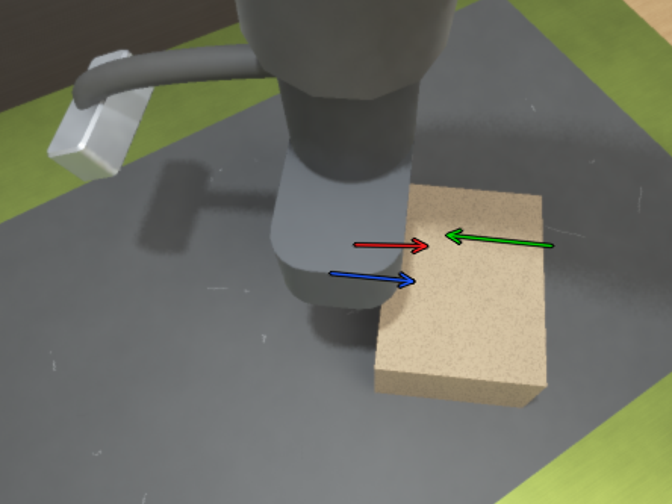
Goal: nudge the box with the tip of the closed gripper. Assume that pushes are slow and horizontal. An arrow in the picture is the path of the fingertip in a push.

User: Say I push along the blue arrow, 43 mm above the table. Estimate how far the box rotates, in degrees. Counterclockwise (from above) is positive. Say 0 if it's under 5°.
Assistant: 0
